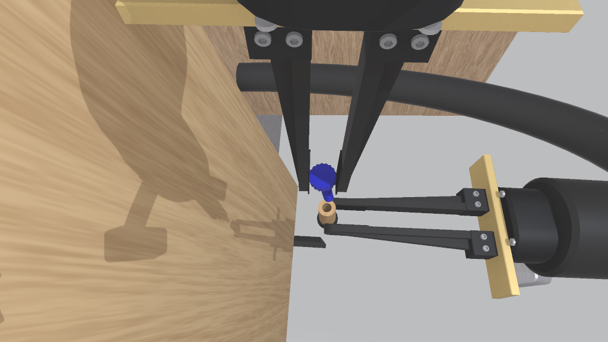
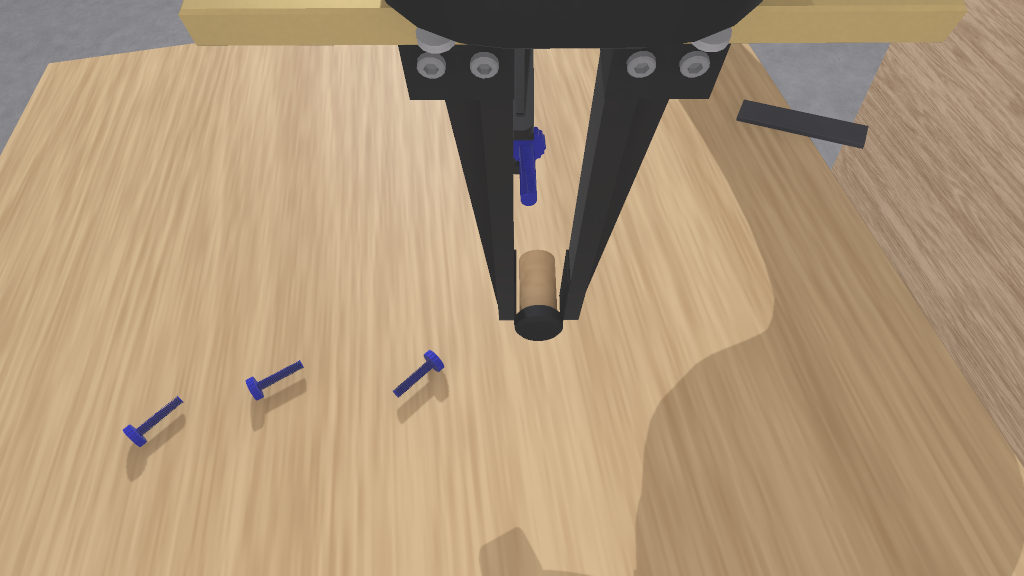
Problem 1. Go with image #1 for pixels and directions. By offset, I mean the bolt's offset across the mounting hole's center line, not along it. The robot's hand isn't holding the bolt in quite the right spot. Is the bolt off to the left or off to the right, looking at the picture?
It's off to the right.
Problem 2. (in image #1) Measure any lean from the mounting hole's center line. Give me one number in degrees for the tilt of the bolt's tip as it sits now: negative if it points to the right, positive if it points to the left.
-5°
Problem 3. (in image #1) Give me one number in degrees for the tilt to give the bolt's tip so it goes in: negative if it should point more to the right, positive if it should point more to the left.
+5°
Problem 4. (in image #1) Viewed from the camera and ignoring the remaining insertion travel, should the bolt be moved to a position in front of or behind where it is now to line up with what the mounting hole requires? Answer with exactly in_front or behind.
behind
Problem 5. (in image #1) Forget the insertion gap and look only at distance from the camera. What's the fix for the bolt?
Move it away from the camera.
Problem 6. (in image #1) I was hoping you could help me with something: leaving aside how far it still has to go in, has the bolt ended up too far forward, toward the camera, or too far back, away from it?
forward
